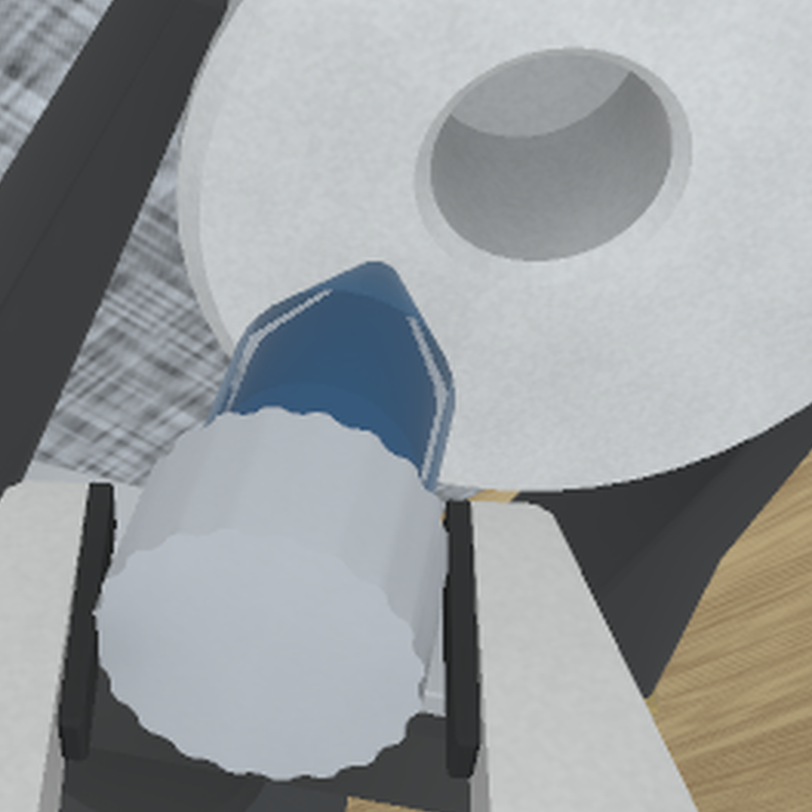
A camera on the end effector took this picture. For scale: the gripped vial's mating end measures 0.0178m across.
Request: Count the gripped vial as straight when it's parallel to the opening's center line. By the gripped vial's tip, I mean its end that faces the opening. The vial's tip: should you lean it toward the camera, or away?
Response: toward
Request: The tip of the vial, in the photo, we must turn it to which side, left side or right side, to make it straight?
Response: left
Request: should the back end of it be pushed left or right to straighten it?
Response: right
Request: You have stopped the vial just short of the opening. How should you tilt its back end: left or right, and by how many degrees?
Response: Right, 10°
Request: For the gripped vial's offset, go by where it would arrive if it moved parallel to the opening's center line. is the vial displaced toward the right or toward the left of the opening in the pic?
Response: toward the left
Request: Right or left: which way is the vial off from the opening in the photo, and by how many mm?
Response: Left, 16 mm
